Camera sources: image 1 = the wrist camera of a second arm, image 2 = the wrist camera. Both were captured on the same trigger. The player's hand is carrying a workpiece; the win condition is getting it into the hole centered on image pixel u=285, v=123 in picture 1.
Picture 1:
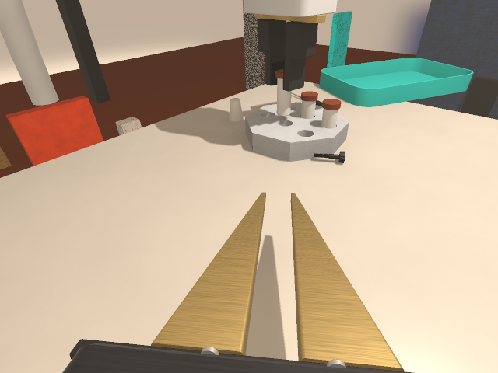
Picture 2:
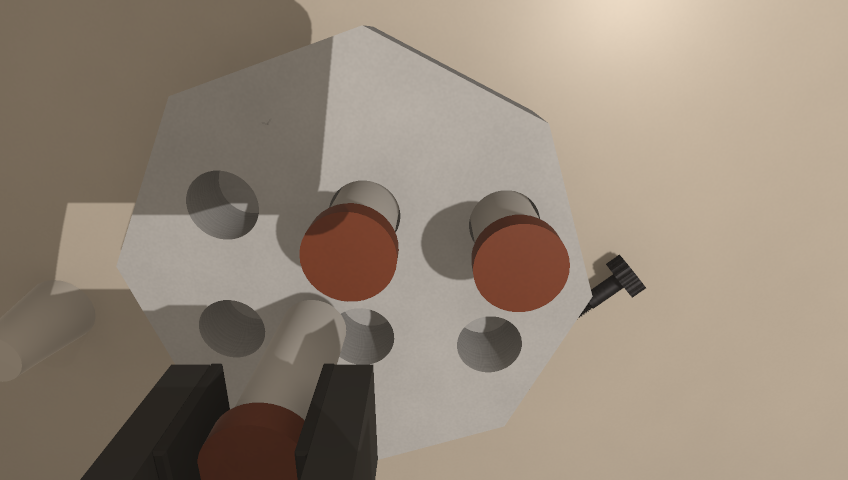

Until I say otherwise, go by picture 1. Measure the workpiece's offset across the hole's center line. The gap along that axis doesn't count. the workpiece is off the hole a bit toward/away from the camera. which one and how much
away, 12.3 mm
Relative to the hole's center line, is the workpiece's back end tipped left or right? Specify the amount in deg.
0°
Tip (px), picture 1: [283, 114]
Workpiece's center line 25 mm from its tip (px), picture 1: [284, 92]
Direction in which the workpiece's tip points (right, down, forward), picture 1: [0.04, 0.82, 0.57]
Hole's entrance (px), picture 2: [361, 337]
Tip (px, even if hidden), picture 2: [315, 326]
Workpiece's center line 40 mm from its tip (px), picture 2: [268, 438]
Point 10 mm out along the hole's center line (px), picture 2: [356, 358]
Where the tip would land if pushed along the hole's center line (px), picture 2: [319, 314]
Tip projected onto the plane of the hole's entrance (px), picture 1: [283, 119]
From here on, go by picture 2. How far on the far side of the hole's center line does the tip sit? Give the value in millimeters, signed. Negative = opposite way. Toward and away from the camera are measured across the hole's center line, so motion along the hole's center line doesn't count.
-3.1
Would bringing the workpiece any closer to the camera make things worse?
Yes
